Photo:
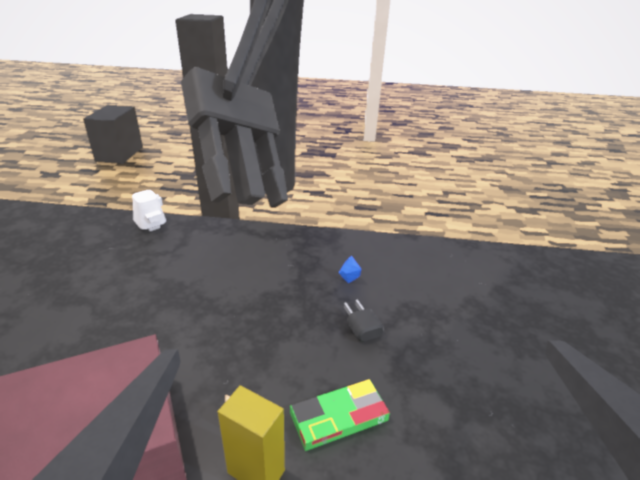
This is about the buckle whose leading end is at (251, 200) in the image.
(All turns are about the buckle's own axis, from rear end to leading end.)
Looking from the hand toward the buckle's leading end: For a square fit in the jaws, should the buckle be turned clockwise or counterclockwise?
clockwise
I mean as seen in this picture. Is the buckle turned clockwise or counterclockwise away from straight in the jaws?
clockwise
